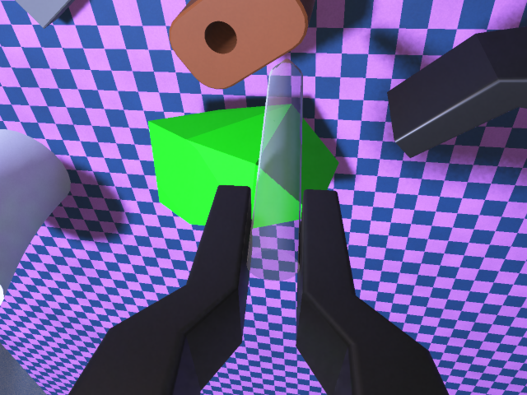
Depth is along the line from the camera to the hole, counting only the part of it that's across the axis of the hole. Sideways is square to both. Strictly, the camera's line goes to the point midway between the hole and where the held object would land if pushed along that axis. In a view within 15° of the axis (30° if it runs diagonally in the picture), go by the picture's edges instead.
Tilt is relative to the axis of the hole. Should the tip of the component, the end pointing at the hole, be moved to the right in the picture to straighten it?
Yes
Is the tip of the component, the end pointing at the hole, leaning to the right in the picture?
No
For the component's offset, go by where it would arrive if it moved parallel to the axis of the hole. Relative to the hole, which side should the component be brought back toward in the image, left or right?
Left
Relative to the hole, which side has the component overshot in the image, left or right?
Right
